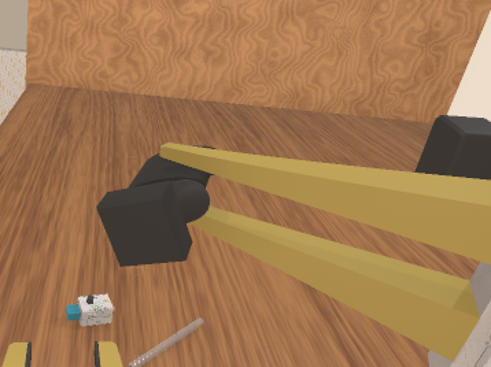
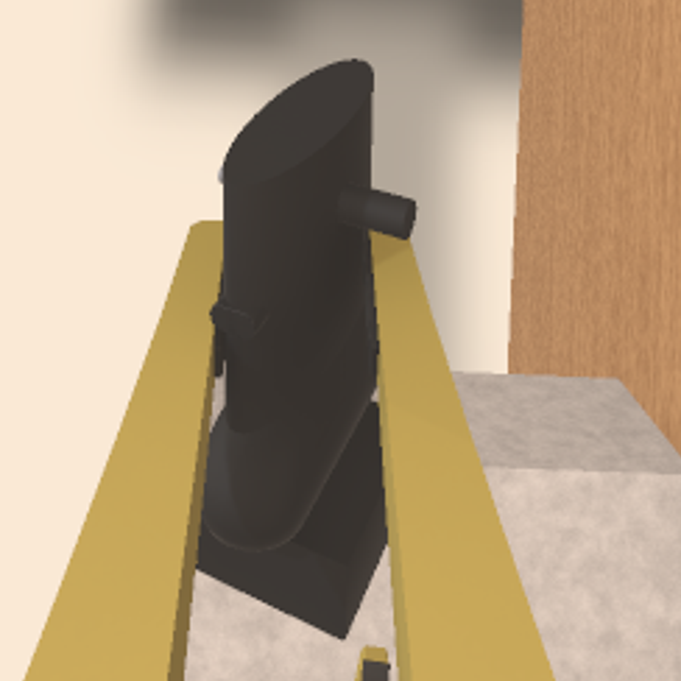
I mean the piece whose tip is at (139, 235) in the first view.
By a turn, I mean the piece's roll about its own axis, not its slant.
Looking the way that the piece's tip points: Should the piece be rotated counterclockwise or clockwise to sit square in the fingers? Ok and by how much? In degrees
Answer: counterclockwise, 27°
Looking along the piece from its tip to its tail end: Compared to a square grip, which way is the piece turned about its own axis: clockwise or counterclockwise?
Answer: counterclockwise
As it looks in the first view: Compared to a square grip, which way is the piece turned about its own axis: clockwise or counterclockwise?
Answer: counterclockwise
